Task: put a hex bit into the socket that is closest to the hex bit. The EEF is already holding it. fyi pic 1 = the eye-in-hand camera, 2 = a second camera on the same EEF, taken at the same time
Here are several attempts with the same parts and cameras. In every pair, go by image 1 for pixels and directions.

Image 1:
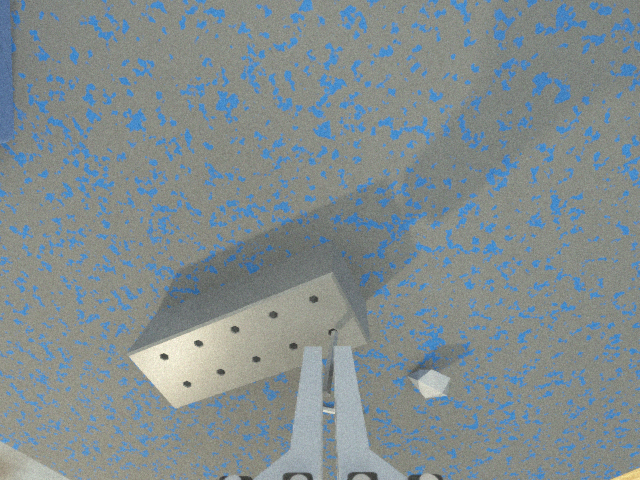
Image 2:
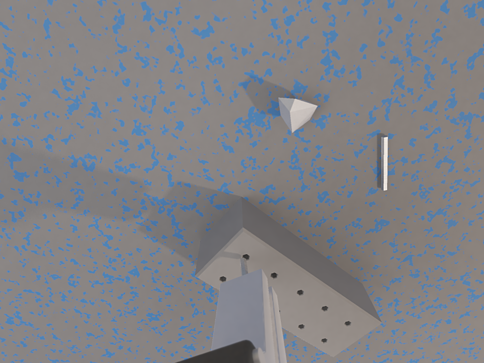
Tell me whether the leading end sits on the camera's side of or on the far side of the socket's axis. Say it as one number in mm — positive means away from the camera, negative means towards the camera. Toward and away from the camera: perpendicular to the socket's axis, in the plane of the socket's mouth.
-1.3
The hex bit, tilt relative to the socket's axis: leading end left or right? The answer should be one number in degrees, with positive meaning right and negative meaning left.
5
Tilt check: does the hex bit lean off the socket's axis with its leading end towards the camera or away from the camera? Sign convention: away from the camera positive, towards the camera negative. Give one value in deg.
-2
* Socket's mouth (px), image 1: [333, 332]

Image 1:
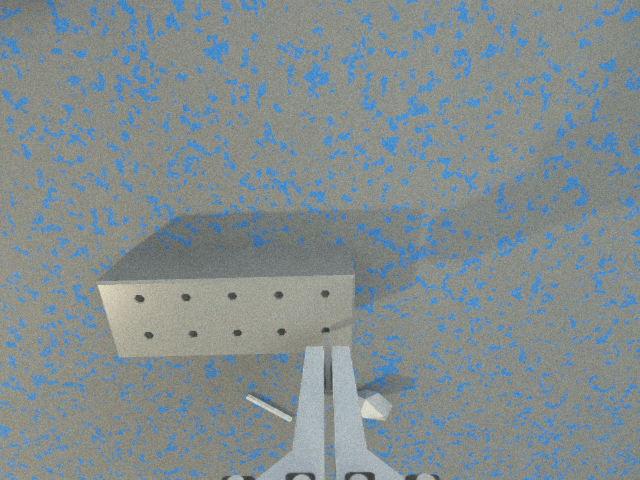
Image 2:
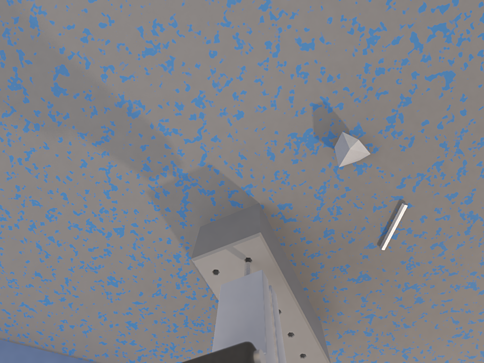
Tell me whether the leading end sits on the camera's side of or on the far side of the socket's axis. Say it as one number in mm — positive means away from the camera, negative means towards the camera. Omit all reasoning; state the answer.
-0.1
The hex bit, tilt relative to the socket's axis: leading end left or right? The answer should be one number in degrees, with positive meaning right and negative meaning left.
0
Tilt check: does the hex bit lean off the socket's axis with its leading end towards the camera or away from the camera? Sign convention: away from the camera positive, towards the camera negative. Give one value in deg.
0
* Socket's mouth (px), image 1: [326, 331]
